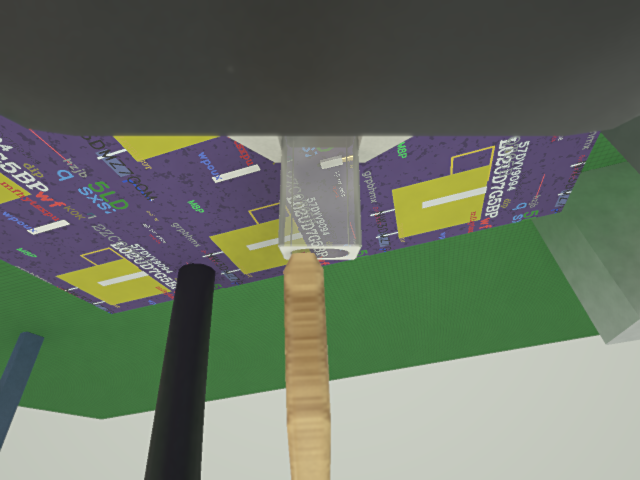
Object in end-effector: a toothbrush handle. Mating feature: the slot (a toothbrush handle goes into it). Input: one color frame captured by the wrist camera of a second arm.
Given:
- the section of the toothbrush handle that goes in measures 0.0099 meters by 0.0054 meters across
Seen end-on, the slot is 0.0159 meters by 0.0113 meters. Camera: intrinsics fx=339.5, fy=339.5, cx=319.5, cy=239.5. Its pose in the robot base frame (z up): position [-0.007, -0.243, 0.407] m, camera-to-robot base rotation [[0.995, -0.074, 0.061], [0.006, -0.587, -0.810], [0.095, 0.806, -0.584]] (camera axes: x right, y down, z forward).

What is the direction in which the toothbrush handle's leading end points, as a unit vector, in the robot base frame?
[0.04, 0.34, -0.94]
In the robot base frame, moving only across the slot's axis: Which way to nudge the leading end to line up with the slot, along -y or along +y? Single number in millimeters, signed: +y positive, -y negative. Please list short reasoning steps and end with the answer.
Move right ≈ 4.4 mm, along [1.00, -0.02, 0.09]
Move to the far side ≈ 4.4 mm, along [0.01, -0.94, -0.35]
y: 4.4 × -0.02 + 4.4 × -0.94 = -4.2 mm
So: -4.2
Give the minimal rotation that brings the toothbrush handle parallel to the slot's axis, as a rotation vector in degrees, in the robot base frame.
[1, -3, -1]
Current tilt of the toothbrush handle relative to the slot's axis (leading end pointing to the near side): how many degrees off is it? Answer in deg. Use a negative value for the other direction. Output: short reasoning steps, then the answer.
Leading end at [302, 254]
30 mm back along its center line: [307, 381]
If it were straight, that would be at [301, 381]
The difference has a component of 0.3 px to the near side
At about 0.61 px/mm, that's 0.3 / 0.61 = 0.5 mm
Its back end leans asin(0.5 / 30) = 1° that way, so its leading end points to the far side
So: -1
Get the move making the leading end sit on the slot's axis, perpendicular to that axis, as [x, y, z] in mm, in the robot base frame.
[4.5, -4.2, -1.2]
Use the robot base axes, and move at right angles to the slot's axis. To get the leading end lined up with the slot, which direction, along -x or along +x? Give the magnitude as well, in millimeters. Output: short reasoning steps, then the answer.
Move right ≈ 4.4 mm, along [1.00, -0.02, 0.09]
Move to the far side ≈ 4.4 mm, along [0.01, -0.94, -0.35]
x: 4.4 × 1.0 + 4.4 × 0.01 = 4.4 mm
So: +x, 4.4 mm
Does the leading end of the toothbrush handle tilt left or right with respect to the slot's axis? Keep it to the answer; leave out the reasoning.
Left
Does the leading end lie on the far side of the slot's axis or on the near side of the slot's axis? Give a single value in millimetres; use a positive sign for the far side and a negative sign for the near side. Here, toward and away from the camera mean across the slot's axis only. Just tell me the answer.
-4.4
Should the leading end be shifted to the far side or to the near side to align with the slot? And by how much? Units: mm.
Far side, 4.4 mm
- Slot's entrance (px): [320, 253]
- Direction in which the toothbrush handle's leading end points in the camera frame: [-0.05, -0.96, 0.28]
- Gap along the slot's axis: 1.3 mm
